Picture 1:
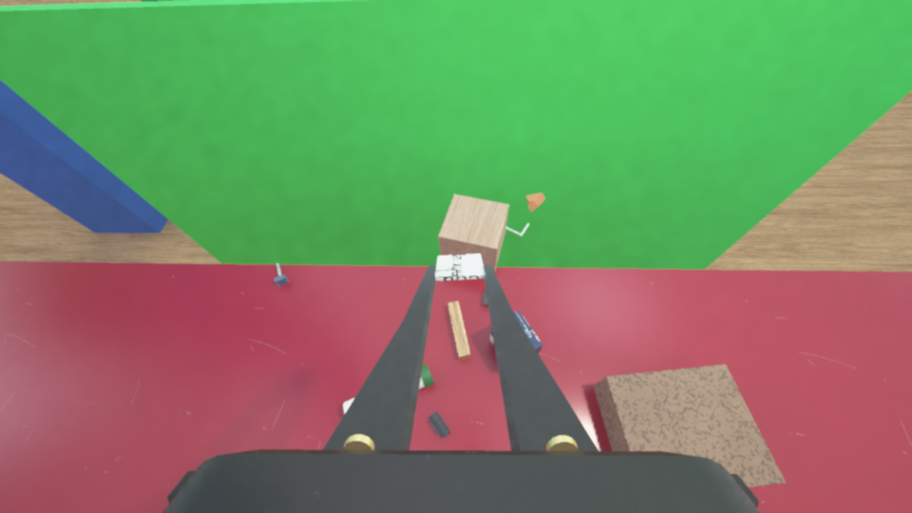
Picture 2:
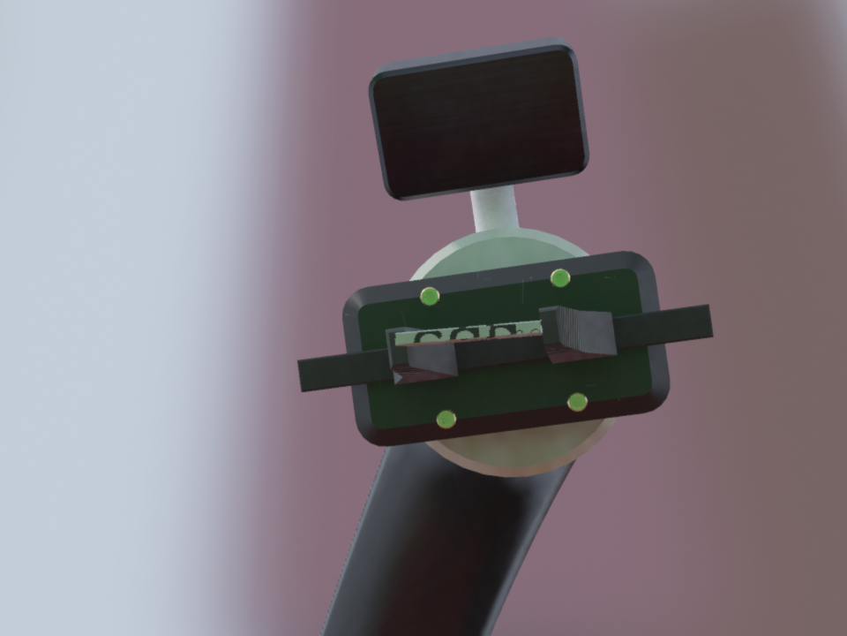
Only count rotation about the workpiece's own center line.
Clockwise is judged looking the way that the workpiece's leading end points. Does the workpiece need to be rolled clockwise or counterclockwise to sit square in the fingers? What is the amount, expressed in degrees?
3° clockwise

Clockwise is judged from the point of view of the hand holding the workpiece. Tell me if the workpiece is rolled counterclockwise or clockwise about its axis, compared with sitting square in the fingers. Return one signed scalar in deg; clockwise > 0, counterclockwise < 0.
-3

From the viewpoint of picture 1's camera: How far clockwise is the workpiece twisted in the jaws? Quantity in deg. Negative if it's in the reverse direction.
-3

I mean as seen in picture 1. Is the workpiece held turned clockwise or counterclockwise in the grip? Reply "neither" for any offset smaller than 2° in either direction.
counterclockwise
